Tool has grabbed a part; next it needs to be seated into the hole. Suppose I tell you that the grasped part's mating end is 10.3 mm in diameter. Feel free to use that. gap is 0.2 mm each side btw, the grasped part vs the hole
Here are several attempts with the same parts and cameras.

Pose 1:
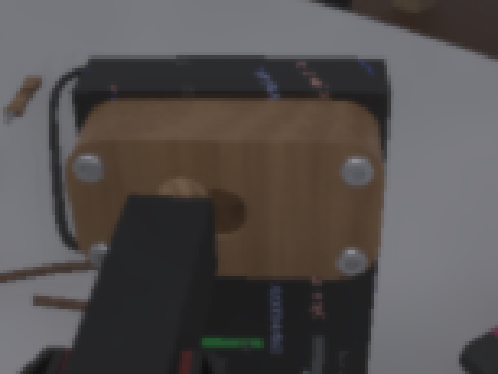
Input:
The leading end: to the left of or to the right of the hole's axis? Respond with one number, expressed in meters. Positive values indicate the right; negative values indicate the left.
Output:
-0.0070
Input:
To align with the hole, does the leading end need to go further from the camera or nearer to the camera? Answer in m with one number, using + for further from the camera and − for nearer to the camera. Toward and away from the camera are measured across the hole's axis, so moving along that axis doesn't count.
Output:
0.0029
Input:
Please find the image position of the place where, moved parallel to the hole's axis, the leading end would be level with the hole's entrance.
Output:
(184, 195)
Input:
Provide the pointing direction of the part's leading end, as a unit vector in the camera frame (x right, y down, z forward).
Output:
[0.10, -0.66, 0.74]

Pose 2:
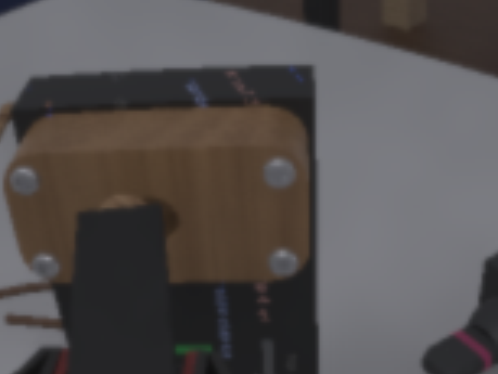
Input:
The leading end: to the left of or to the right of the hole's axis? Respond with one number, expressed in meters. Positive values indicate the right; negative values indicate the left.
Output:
-0.0054
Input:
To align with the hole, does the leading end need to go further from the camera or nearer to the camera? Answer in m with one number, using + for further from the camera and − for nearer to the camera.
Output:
0.0023
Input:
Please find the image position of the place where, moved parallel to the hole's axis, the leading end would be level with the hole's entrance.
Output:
(127, 204)
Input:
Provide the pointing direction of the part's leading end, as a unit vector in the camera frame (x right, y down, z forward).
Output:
[-0.15, -0.59, 0.80]

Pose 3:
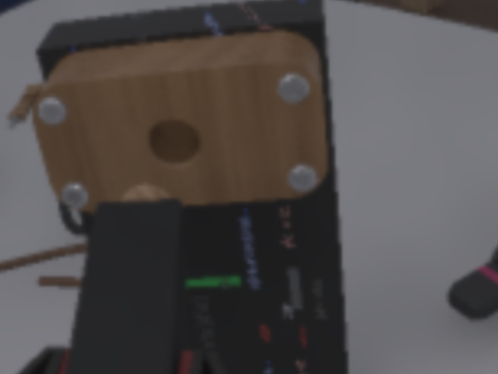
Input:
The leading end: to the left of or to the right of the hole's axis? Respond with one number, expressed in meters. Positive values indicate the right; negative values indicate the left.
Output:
-0.0020
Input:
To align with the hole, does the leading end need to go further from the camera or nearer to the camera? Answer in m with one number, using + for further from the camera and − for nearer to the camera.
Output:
-0.0032
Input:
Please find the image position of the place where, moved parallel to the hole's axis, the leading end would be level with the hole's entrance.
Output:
(161, 154)
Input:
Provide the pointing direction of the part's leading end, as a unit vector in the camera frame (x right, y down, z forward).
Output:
[-0.05, -0.63, 0.77]

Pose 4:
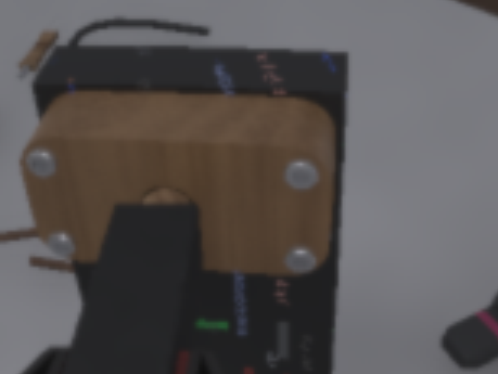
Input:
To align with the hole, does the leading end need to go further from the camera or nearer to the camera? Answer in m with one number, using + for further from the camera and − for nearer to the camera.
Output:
0.0017
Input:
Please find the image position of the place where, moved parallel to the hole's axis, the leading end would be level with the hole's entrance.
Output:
(169, 203)
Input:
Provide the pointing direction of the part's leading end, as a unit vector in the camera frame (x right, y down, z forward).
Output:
[0.03, -0.61, 0.79]

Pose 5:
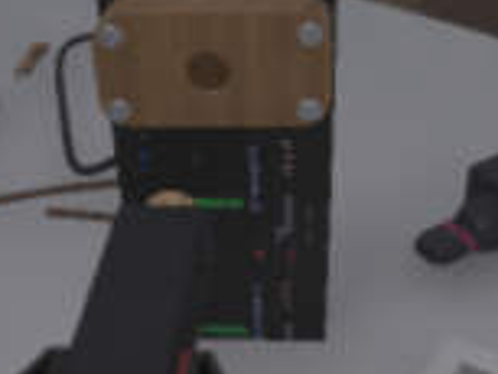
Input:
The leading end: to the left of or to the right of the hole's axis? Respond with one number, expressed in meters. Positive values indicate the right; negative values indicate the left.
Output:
-0.0007
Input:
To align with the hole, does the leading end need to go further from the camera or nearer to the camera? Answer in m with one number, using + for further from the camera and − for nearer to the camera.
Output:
-0.0013
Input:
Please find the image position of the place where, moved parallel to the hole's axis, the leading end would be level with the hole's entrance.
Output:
(203, 77)
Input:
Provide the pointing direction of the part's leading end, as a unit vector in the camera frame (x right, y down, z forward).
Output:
[0.05, -0.60, 0.80]

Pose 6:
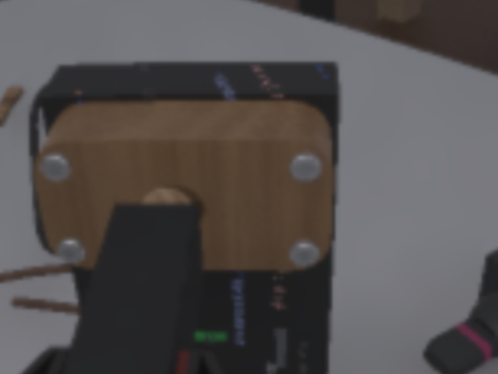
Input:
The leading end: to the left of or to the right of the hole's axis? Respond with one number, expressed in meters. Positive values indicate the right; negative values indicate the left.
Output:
-0.0020
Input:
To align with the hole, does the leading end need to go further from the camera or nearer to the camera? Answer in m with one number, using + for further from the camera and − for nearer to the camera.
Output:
0.0059
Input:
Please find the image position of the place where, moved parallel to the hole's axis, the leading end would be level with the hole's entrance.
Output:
(173, 184)
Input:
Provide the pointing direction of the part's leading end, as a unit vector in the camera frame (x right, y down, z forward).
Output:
[0.03, -0.61, 0.79]

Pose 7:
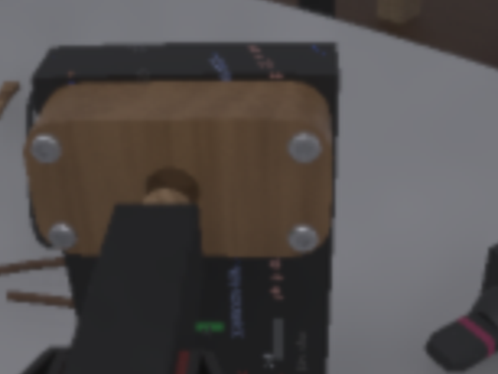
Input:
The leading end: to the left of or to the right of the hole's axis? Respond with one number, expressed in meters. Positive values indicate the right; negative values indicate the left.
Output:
0.0000
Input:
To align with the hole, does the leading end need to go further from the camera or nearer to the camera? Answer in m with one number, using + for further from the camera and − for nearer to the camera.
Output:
0.0000
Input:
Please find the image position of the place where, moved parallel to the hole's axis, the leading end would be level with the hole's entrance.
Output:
(171, 193)
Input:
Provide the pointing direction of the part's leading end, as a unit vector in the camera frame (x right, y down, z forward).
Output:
[0.03, -0.61, 0.79]

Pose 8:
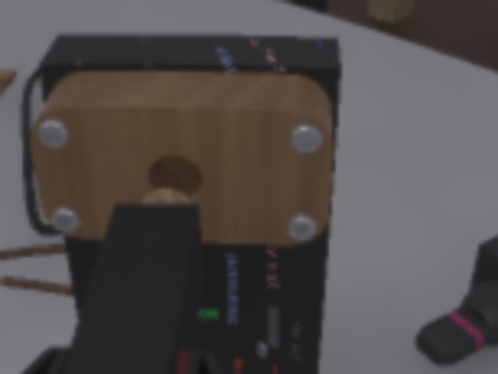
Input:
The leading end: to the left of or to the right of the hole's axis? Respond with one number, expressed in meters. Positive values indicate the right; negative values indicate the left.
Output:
-0.0001
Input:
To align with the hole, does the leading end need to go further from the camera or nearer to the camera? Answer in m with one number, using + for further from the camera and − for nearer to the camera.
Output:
0.0001
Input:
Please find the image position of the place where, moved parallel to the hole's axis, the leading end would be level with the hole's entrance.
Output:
(174, 179)
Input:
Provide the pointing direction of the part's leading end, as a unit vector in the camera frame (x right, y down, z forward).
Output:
[0.03, -0.61, 0.79]
